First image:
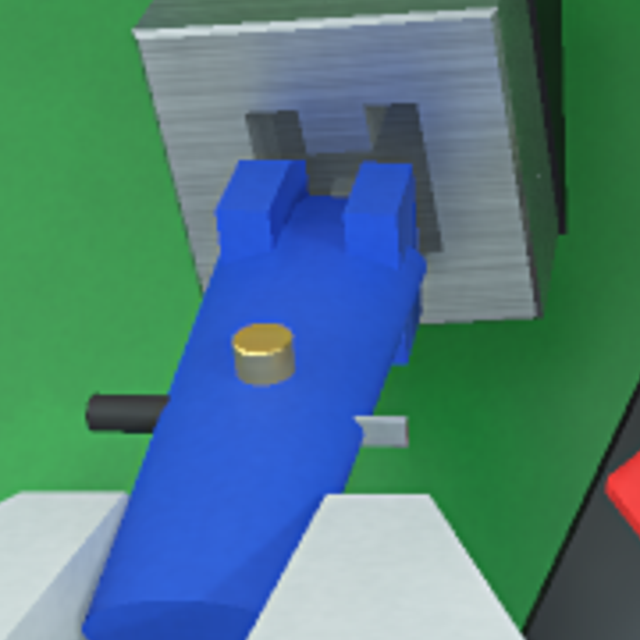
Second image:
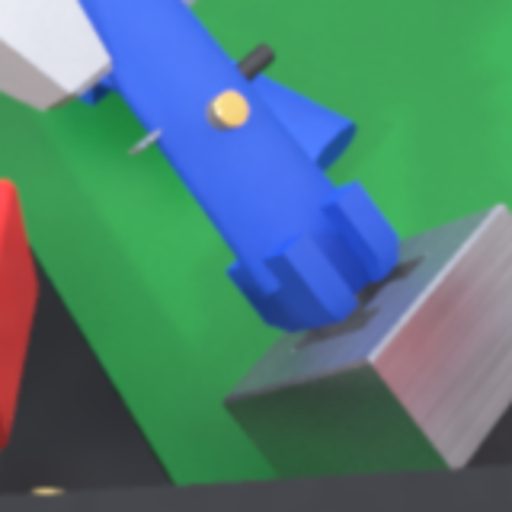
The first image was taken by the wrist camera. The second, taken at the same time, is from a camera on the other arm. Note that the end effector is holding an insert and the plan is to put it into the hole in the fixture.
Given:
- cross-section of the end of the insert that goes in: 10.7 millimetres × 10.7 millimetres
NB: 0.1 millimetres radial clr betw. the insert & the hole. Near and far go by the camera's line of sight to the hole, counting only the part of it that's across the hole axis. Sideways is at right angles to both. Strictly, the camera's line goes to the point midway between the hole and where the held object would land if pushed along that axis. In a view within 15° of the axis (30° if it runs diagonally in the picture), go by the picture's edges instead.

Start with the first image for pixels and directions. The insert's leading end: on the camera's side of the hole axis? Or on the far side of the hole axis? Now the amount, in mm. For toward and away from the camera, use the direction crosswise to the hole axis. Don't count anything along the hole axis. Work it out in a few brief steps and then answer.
The first image: leading end at (339, 220), hole at (346, 184)
The second image: leading end at (344, 298), hole at (358, 302)
Let g be the gap along the axis, d the offset away from the first image's camera, and s the offset to the right in the first image
s ≈ 0.4 mm
In the first image it looks 2.4 mm out along the axis: 0.51 g + 0.86 d = 2.4
In the second image it looks 1.2 mm out along the axis: 0.96 g + 0.26 d - 0.04 s = 1.2
Solving: g = 0.6 mm, d = 2.4 mm
Final answer: 2.4 mm to the far side
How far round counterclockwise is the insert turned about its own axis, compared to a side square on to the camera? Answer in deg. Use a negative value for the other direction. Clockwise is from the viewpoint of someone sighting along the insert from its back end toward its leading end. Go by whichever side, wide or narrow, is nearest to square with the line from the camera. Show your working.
Across its leading end, its midline runs from (271, 218) to (406, 222)
Square to the camera, that would run from (274, 197) to (403, 244)
So it's rolled about 22° counterclockwise
Final answer: 22
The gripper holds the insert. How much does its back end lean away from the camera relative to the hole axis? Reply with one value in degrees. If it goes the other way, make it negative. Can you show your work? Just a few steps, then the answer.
If it were straight, the insert would be seen about 32° from end-on
It's seen about 32° from end-on
Its back end leans 32 - 32 = 0°
Final answer: 0
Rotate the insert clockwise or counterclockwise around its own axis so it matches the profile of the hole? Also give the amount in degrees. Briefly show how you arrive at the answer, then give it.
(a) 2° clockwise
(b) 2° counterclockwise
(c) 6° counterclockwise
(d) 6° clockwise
Across its leading end, its midline runs from (271, 218) to (406, 222)
Matched to the hole, that would run from (272, 224) to (405, 216)
So it's rolled about 6° clockwise
Final answer: c
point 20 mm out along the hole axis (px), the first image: (280, 356)
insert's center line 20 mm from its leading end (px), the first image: (273, 397)
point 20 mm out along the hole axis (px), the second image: (226, 128)
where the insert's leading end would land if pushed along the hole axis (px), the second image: (348, 302)
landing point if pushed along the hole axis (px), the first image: (340, 216)
